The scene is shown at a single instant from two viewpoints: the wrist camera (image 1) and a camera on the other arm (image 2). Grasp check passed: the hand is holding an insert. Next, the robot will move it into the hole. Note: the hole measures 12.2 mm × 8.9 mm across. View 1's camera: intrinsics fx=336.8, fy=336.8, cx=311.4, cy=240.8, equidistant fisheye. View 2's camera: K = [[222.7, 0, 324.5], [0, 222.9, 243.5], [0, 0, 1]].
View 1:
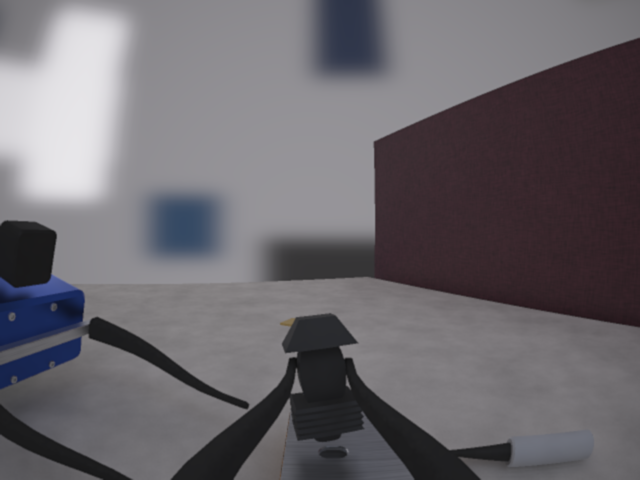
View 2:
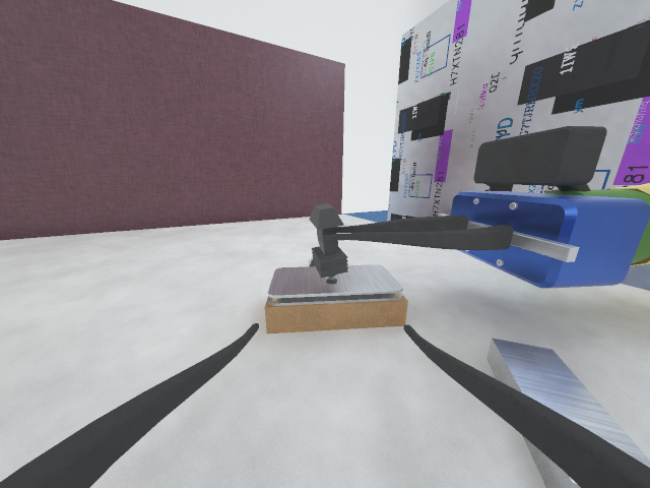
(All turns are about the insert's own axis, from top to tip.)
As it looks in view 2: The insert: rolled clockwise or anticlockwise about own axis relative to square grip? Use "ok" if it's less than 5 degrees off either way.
Anticlockwise
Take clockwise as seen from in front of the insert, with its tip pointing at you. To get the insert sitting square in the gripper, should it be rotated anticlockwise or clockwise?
Anticlockwise
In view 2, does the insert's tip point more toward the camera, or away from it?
Away
